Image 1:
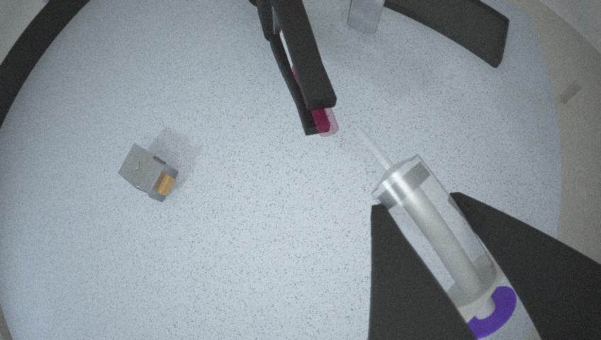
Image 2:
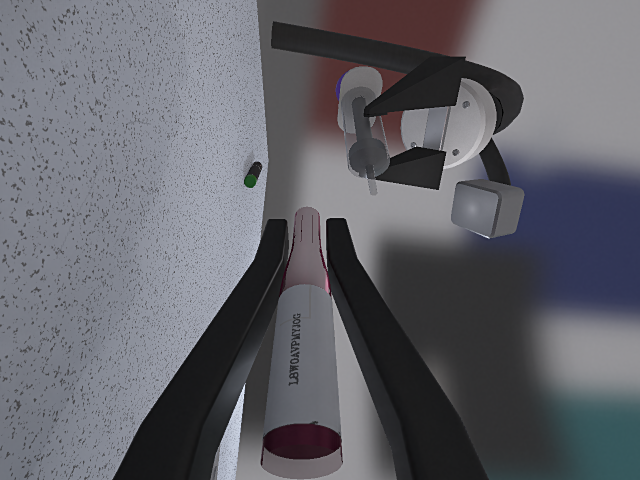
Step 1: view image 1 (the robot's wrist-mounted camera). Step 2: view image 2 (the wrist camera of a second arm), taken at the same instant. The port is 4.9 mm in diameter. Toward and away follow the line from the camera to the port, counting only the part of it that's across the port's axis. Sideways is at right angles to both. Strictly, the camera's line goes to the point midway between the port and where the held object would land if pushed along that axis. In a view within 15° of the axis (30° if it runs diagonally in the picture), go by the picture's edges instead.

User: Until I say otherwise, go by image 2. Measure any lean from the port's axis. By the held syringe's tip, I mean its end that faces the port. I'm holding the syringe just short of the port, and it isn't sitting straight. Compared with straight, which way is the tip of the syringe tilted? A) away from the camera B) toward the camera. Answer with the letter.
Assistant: A
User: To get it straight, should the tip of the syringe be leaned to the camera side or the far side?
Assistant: Lean it 20.8° to the camera side.
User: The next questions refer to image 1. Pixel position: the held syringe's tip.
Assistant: [358, 130]
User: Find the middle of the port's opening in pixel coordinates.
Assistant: [329, 131]
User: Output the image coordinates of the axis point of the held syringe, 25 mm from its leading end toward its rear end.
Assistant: [400, 181]
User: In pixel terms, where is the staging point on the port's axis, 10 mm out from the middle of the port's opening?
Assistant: [334, 147]
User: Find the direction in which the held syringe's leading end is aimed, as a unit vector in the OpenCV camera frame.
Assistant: [-0.56, -0.77, 0.30]
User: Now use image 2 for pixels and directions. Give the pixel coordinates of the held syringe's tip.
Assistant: [373, 193]
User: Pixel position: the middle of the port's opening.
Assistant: [307, 217]
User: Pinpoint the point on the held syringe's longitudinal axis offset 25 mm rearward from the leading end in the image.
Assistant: [368, 159]
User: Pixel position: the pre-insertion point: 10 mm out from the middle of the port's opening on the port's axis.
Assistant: [307, 206]
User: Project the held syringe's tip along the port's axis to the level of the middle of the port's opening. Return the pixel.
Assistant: [381, 215]
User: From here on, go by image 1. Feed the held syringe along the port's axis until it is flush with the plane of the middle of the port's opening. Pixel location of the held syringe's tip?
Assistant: [340, 89]
